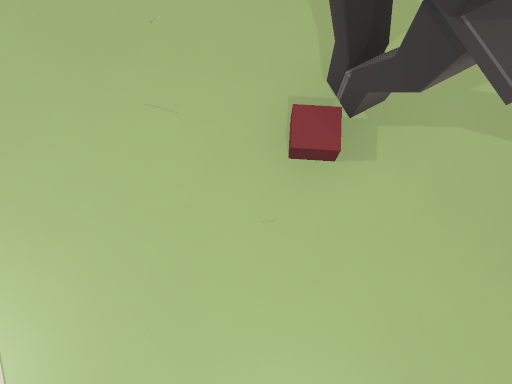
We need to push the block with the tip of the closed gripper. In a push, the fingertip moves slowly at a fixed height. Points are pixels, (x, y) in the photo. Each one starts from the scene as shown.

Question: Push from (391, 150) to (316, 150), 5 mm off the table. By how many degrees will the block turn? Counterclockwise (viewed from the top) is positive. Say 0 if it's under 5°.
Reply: -36

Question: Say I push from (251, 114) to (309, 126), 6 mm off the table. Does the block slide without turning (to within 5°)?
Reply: No

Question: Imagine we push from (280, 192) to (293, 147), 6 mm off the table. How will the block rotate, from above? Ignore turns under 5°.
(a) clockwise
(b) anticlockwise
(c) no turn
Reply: a

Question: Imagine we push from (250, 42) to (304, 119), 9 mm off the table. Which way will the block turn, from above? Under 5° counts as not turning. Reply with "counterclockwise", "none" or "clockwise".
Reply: counterclockwise

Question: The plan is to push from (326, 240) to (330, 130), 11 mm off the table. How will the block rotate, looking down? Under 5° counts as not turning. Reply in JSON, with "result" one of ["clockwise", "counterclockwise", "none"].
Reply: {"result": "counterclockwise"}

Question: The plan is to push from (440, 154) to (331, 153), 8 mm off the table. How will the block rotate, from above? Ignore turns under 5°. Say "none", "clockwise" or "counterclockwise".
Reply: clockwise

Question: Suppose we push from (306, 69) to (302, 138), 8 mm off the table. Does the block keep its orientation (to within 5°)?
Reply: No.

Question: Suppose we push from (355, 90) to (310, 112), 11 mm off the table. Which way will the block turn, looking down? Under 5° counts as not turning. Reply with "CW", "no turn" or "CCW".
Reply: CCW

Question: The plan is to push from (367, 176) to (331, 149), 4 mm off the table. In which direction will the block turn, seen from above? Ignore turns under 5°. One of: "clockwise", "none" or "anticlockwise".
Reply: clockwise
